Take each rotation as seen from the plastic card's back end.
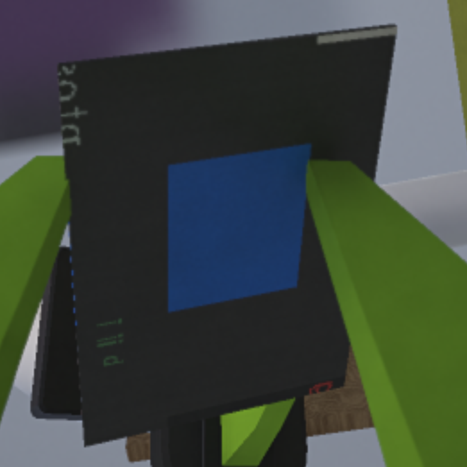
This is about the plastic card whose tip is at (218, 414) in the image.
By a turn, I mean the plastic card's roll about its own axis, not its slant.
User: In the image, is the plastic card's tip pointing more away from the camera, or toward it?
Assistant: away

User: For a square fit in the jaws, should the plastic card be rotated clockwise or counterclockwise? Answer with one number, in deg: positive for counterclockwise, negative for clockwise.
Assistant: -15

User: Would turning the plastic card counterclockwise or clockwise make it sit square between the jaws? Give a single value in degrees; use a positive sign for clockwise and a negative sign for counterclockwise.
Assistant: 15
